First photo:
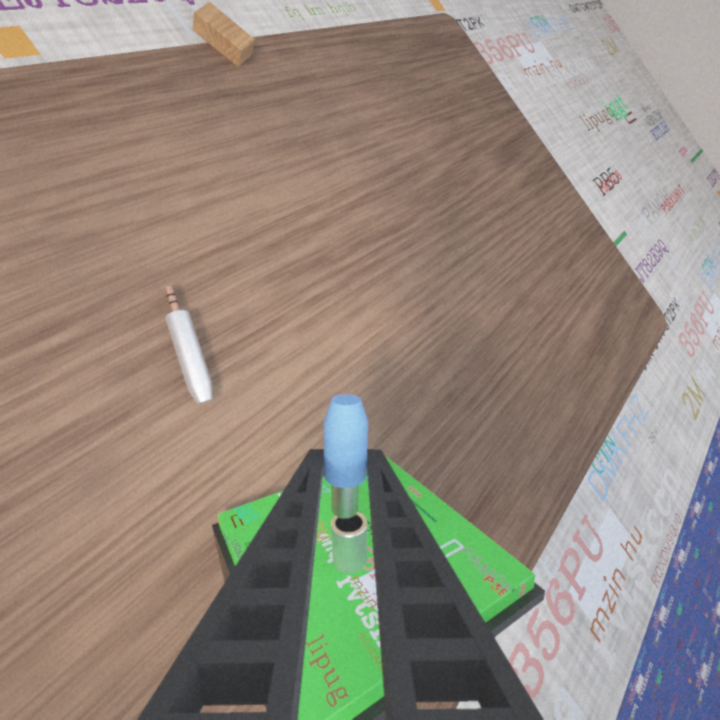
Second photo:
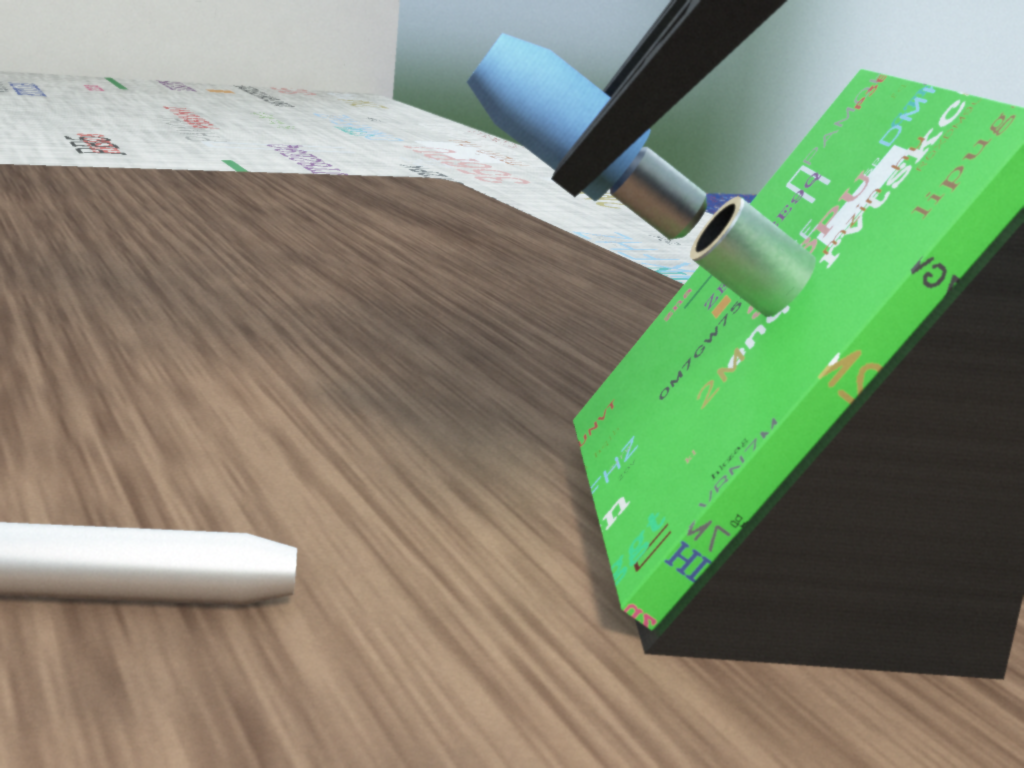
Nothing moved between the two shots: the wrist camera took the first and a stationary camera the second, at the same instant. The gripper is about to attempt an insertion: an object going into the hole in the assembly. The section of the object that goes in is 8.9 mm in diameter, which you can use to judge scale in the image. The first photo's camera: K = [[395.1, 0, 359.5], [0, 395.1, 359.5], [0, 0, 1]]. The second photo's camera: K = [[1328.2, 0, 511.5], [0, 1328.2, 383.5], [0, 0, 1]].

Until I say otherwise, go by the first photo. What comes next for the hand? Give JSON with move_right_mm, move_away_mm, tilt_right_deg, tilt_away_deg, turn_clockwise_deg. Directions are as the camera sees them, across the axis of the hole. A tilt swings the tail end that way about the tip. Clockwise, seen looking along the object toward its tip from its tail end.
{"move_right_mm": 1.3, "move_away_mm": -0.7, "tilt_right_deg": -2, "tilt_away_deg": -1, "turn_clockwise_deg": 0}
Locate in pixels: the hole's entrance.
(348, 522)
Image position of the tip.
(344, 512)
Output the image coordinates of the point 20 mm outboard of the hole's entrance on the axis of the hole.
(347, 470)
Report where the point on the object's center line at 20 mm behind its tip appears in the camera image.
(345, 458)
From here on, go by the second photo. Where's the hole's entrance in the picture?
(715, 228)
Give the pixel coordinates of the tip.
(693, 221)
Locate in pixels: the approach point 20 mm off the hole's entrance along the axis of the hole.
(614, 148)
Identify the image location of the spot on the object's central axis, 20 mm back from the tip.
(590, 140)
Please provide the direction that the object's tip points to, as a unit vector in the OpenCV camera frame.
[0.79, 0.58, 0.17]
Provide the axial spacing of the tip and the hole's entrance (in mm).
3.5
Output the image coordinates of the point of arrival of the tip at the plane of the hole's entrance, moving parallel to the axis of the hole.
(711, 235)
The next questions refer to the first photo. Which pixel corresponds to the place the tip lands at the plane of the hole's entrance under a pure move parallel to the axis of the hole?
(345, 521)
